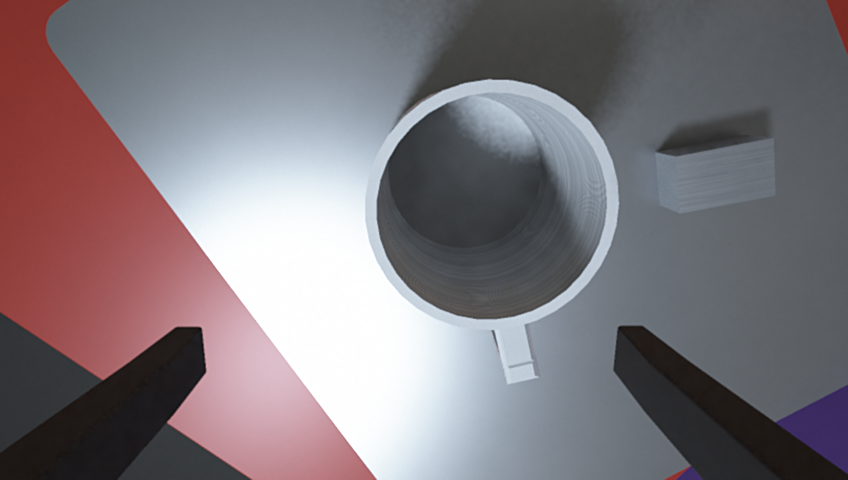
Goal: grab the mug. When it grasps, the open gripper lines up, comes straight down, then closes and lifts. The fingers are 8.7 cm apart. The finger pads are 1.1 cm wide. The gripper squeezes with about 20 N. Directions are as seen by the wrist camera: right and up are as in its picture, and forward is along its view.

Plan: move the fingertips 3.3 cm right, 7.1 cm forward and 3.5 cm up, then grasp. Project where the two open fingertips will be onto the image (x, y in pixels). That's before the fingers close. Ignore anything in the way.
(384, 206) and (637, 207)

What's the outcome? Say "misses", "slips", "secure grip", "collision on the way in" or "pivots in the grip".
collision on the way in

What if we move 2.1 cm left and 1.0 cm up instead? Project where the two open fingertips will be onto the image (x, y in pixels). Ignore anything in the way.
(103, 300) and (515, 300)
